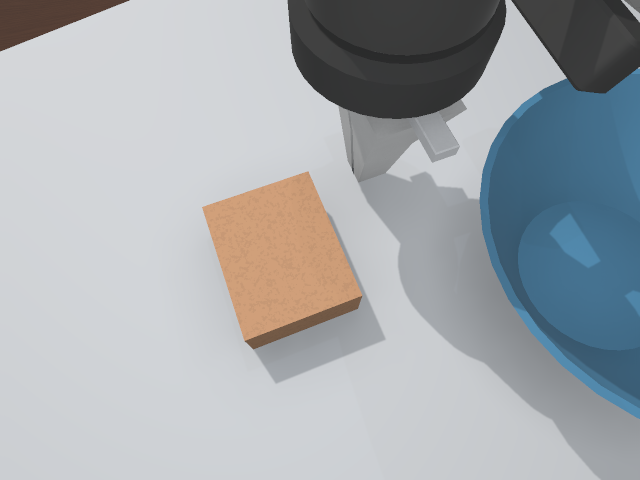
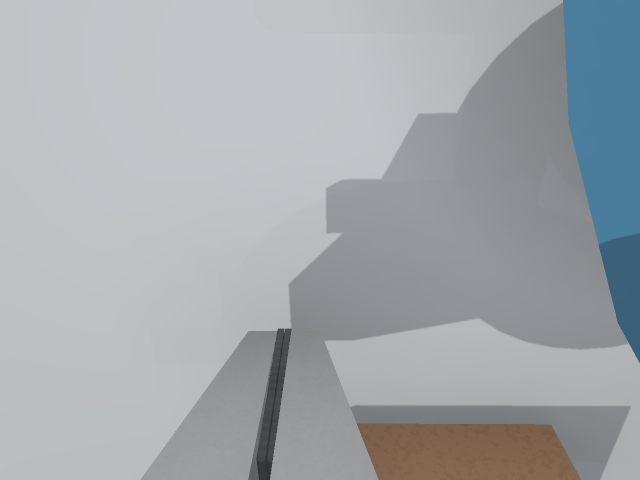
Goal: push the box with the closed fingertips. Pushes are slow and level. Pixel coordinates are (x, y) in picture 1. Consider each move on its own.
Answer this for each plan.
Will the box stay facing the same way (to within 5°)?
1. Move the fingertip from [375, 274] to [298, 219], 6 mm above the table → No.
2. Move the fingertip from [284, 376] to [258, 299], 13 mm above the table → No.
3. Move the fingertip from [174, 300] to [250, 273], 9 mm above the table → Yes.
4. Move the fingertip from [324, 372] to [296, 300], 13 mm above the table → Yes.
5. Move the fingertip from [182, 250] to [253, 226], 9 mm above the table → No.
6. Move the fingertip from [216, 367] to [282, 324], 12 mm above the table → No.
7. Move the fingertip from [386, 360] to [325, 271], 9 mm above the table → No.
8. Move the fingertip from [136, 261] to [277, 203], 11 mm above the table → No.
